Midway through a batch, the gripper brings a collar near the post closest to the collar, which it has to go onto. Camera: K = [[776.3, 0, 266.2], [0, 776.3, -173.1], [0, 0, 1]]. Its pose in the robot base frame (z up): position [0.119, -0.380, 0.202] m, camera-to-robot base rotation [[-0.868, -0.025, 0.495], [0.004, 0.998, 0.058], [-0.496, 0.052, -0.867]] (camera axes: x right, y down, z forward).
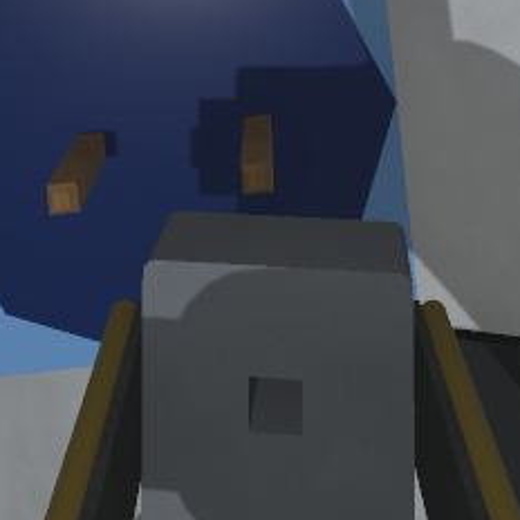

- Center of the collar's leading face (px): (284, 337)
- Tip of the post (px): (257, 181)
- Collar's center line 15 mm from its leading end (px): (276, 398)
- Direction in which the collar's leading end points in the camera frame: [0.10, 0.04, 0.99]
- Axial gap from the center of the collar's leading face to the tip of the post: 47.1 mm
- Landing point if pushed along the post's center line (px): (279, 203)
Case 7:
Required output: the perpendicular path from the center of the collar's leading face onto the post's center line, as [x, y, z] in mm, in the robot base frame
[4.7, -5.1, 2.3]
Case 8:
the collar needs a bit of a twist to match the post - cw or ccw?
ccw
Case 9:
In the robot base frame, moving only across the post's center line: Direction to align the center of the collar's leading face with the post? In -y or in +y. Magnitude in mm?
-y, 5.1 mm
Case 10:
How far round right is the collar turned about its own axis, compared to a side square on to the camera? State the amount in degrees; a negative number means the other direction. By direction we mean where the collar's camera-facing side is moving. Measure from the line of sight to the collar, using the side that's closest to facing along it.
-7
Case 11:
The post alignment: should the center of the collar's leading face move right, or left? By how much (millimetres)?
Left, 5.2 mm
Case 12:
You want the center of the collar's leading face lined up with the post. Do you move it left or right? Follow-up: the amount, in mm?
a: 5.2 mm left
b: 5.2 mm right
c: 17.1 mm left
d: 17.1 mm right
a
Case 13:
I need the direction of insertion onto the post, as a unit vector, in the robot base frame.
[0.50, 0.06, -0.87]
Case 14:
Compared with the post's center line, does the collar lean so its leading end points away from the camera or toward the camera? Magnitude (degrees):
Away, 2 deg
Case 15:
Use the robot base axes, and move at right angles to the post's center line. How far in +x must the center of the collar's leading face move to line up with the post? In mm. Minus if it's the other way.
4.7
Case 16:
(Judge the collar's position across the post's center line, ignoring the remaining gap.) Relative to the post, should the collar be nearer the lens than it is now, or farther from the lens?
Nearer
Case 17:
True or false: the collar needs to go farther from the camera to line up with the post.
False
